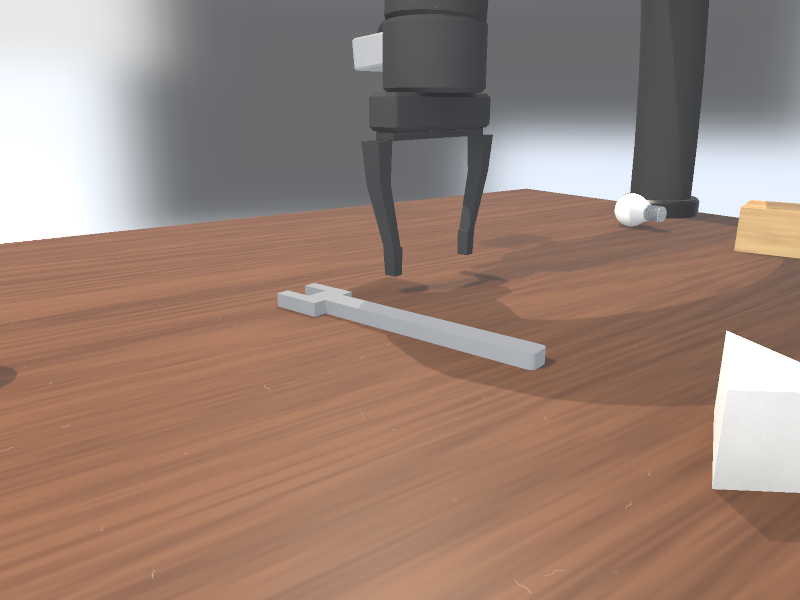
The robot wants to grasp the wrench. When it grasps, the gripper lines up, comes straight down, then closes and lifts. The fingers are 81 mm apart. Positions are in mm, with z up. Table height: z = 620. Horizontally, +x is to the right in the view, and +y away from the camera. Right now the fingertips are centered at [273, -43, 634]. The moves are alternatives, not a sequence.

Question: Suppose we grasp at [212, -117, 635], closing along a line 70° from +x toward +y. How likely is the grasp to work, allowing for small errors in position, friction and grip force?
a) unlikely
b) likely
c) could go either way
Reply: a

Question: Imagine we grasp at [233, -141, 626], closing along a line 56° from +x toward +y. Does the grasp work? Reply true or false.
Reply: true

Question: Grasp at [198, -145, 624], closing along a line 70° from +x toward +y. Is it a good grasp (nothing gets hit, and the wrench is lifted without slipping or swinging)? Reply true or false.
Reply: false

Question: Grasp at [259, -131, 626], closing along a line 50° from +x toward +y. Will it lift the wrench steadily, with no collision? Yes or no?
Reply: Yes

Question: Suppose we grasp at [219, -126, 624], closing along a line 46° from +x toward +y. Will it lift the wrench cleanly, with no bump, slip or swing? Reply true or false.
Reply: true

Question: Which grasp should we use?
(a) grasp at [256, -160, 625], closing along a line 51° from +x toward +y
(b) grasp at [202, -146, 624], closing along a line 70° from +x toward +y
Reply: (a)

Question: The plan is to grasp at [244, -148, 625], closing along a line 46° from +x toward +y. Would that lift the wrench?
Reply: Yes

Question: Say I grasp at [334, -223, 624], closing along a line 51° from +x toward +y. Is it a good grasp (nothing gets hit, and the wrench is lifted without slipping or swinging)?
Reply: No.

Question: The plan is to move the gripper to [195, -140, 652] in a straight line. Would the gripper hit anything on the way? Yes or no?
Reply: No

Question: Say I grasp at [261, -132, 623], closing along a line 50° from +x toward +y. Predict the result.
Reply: It's held firmly, and lifts cleanly.
